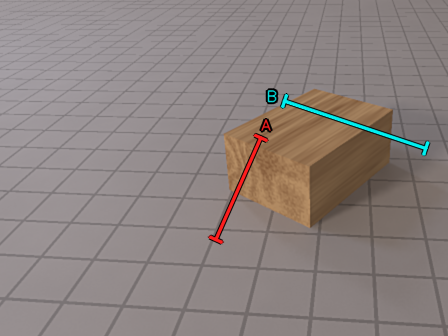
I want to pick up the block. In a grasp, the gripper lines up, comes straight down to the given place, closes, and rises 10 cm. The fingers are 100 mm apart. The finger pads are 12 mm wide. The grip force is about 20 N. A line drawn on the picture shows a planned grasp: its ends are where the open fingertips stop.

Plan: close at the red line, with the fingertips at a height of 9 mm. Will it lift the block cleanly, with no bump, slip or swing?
No.
